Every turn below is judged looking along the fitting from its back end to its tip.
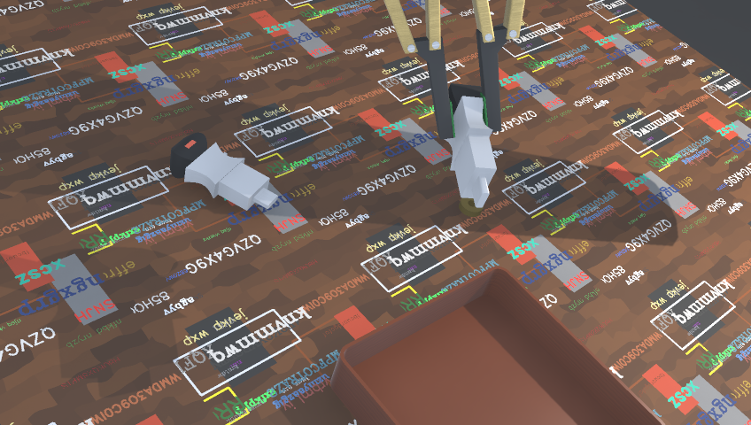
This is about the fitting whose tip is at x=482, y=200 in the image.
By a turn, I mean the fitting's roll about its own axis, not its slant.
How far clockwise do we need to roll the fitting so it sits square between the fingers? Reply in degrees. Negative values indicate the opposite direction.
19

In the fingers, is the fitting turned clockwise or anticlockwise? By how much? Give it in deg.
Anticlockwise, 19 deg
